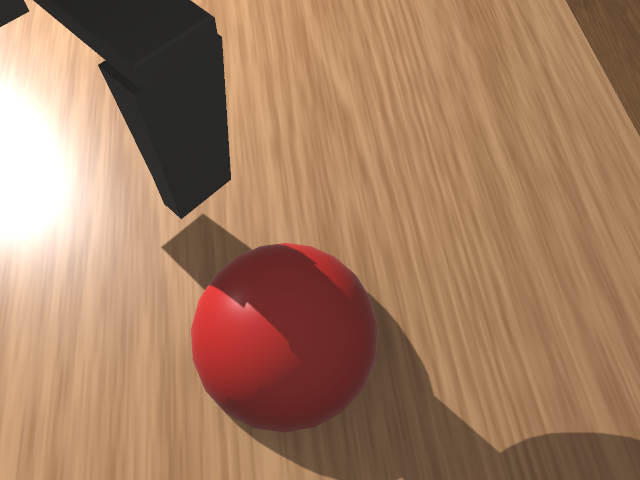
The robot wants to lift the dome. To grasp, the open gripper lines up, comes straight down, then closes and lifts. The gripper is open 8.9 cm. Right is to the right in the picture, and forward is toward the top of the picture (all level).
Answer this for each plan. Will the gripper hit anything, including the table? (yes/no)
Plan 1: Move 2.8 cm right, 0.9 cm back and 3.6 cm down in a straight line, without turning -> yes
